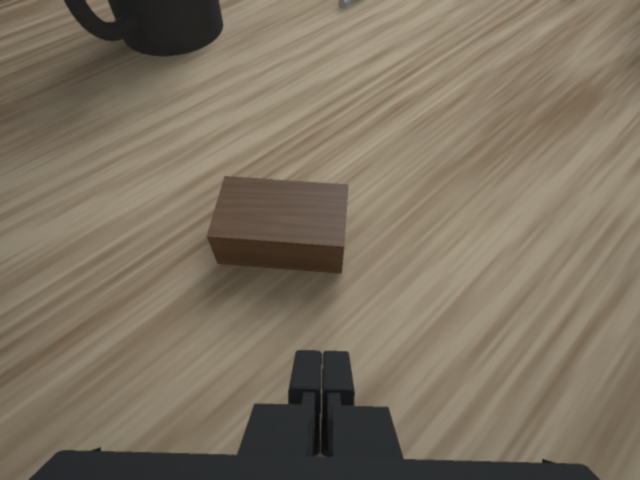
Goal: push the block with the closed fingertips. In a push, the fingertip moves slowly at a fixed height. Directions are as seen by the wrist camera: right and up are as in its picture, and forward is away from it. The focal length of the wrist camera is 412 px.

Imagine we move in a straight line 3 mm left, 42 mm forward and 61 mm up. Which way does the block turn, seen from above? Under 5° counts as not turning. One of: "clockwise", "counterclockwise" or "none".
counterclockwise

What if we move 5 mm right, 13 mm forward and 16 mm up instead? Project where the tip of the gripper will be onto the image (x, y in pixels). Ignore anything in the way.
(335, 324)

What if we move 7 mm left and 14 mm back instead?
(300, 394)

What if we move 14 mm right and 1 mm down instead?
(363, 381)

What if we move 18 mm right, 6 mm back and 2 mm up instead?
(376, 379)

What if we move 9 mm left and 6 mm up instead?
(295, 360)
